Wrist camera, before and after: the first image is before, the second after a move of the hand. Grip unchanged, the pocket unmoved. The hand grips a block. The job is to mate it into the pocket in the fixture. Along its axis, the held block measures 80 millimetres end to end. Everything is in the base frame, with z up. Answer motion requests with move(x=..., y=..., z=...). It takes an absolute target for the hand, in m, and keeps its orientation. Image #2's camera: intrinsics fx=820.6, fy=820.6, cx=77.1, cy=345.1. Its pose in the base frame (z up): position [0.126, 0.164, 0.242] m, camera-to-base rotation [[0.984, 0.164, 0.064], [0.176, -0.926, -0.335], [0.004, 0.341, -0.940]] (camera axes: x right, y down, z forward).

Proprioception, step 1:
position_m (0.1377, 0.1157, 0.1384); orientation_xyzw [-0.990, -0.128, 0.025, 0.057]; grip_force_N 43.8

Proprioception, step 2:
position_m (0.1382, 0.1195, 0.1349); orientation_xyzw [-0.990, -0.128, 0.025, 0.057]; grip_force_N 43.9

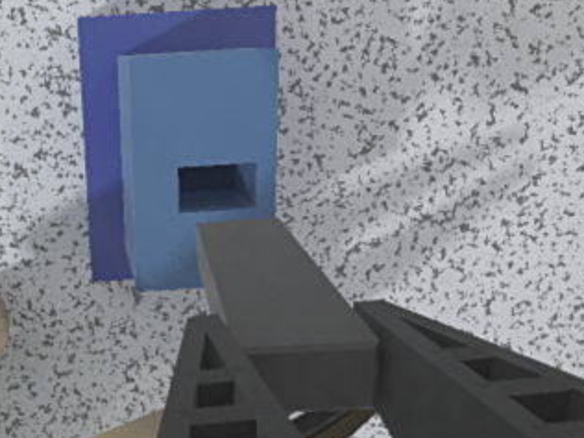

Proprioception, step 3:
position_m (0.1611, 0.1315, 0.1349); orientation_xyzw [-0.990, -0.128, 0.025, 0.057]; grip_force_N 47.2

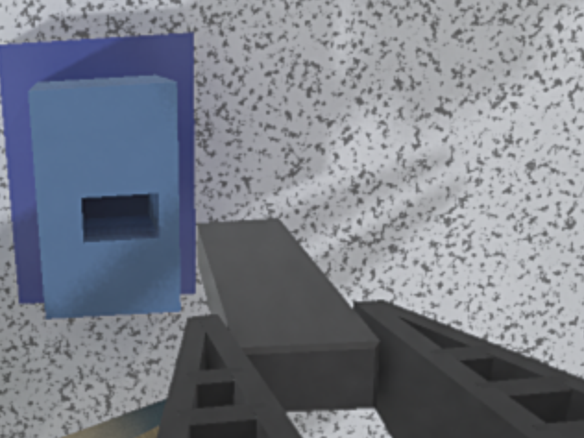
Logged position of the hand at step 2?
(0.1382, 0.1195, 0.1349)

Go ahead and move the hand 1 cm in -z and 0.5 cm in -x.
move(x=0.1561, y=0.1315, z=0.1249)

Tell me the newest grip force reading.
47.2 N
